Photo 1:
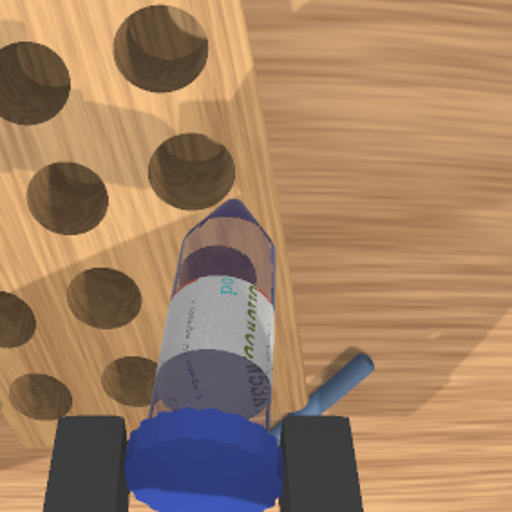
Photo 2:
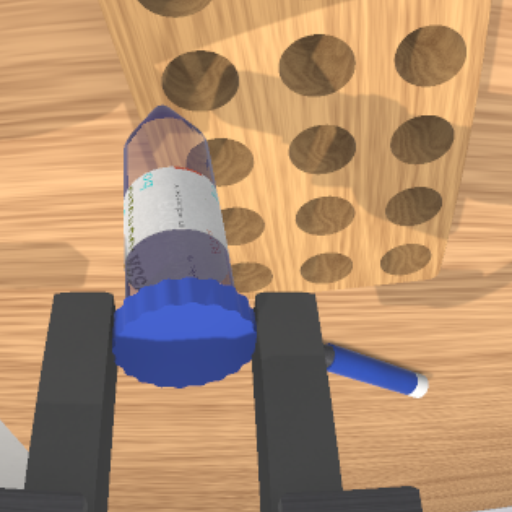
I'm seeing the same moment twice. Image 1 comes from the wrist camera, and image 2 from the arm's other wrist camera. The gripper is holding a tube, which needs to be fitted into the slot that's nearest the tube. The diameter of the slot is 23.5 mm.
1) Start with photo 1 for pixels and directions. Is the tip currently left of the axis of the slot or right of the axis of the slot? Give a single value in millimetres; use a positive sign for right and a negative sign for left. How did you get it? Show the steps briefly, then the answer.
Tip at [233, 207], slot at [191, 172]
Gap along the axis ≈ 17.2 mm
Pushed straight in, it lands at [232, 179]
Its miss has a component of 40.7 px right
Scale that way ≈ 3.73 px/mm
Offset = 40.7 / 3.73 = 10.9 mm
Final answer: 10.9

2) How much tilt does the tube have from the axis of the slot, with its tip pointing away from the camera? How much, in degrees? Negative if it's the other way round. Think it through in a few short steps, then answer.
Tip at [233, 207]
50 mm back along its center line: [217, 353]
If it were straight, that would be at [240, 329]
The difference has a component of 25.7 px away from the camera
At about 4.07 px/mm, that's 25.7 / 4.07 = 6.3 mm
Its back end leans asin(6.3 / 50) = 7° that way, so its tip points towards the camera
Final answer: -7

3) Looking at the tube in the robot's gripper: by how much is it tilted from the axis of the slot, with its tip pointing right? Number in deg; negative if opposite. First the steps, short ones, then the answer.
Tip at [233, 207]
50 mm back along its center line: [217, 353]
If it were straight, that would be at [240, 329]
The difference has a component of 22.7 px left
At about 5.24 px/mm, that's 22.7 / 5.24 = 4.3 mm
Its back end leans asin(4.3 / 50) = 5° that way, so its tip points right
Final answer: 5

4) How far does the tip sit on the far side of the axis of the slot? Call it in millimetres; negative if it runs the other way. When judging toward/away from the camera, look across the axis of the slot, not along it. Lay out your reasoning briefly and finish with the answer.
Photo 1: tip at [233, 207], slot at [191, 172]
Photo 2: tip at [162, 113], slot at [200, 82]
Let g be the gap along the axis, d the offset away from photo 1's camera, and s the offset to the right in photo 1
s ≈ 10.9 mm
In photo 1 it looks 8.0 mm out along the axis: 0.41 g + 0.91 d - 0.07 s = 8.0
In photo 2 it looks 8.5 mm out along the axis: 0.59 g - 0.8 d - 0.03 s = 8.5
Solving: g = 17.4 mm, d = 1.8 mm
Final answer: 1.8
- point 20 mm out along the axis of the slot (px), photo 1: [189, 206]
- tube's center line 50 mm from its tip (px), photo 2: [174, 236]
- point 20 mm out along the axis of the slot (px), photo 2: [201, 124]
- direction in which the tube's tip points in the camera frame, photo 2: [-0.09, -0.77, 0.63]
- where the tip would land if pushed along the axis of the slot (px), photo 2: [163, 77]

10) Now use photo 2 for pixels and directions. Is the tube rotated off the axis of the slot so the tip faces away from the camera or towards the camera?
away
